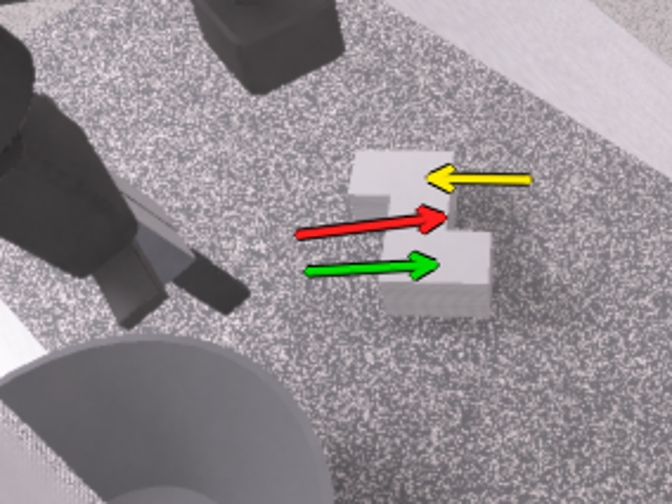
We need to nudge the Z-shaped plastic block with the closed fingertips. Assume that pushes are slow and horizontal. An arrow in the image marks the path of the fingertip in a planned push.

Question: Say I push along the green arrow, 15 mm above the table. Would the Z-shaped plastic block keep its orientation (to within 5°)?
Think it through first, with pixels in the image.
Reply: The push goes from (308, 271) to (432, 264).
In the image, it goes mostly right.
The center of mass is at (421, 231).
The push's line passes below the center of mass.
Pushing right, below the center of mass, turns it counterclockwise.
Answer: No.
